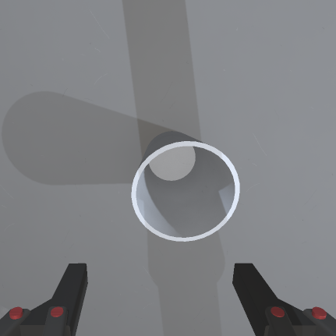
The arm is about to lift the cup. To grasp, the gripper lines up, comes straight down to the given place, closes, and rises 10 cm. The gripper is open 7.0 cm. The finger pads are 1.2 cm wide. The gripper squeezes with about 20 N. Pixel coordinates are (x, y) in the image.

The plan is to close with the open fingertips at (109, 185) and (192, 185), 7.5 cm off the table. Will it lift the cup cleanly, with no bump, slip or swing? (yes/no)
yes
